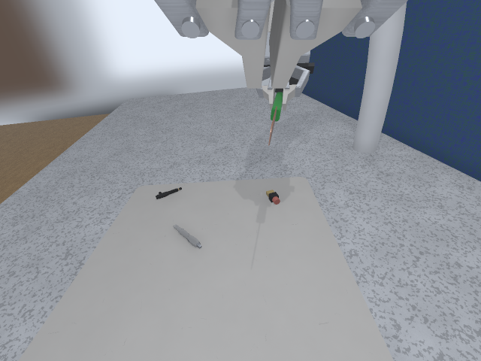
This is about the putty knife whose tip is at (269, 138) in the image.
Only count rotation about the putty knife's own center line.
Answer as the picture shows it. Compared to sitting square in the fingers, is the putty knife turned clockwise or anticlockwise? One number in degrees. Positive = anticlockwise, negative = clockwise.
-7.4
